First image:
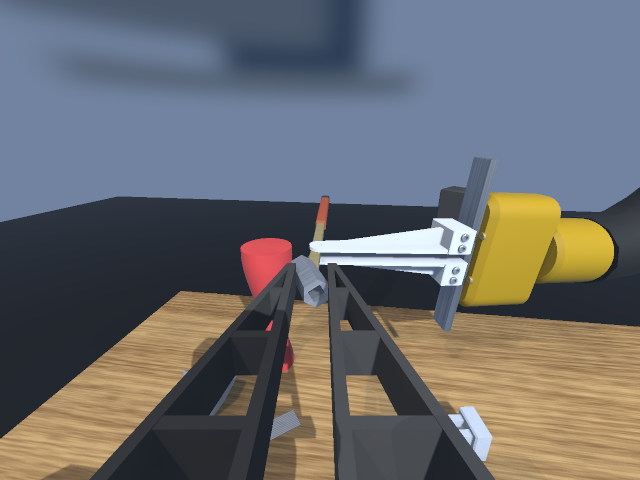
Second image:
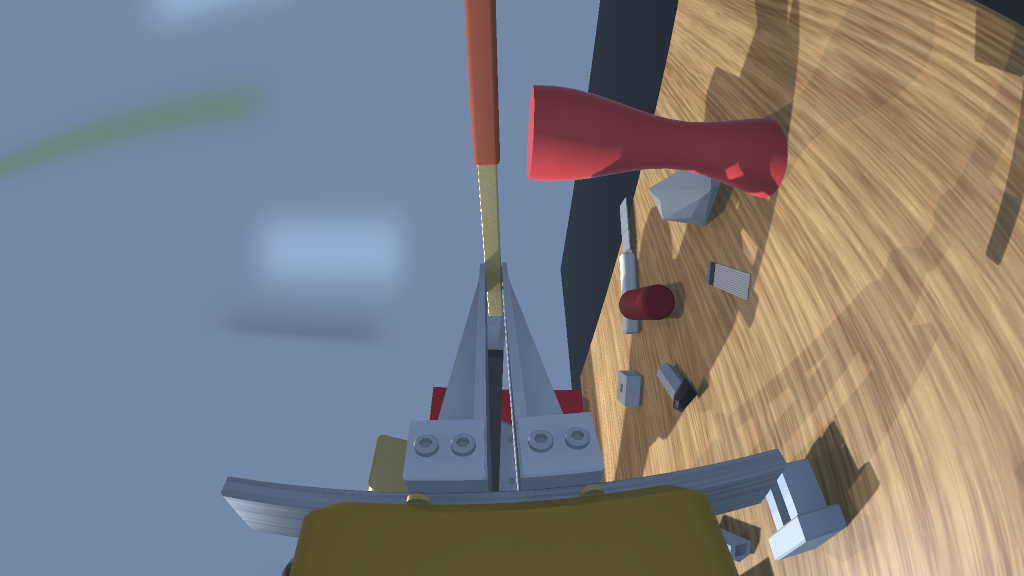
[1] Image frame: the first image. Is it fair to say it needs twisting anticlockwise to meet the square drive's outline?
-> No

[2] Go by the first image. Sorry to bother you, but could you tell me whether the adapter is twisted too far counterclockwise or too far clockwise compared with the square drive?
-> Counterclockwise

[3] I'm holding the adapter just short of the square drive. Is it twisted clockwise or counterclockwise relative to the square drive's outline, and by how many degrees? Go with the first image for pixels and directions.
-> Counterclockwise, 27 degrees.

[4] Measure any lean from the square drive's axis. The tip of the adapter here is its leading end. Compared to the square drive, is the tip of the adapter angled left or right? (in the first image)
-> Left.

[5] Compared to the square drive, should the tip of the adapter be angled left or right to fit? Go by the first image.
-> Right.

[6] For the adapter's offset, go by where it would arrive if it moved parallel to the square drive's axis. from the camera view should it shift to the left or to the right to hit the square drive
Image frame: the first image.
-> to the right

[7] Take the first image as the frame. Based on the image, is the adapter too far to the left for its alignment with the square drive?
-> Yes

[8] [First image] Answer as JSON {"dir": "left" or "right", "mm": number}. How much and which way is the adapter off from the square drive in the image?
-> {"dir": "left", "mm": 7.1}

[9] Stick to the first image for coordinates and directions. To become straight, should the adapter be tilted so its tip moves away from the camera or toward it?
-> It should be tilted so its tip moves toward the camera.

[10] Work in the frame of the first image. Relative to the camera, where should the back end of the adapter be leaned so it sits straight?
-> Away from the camera
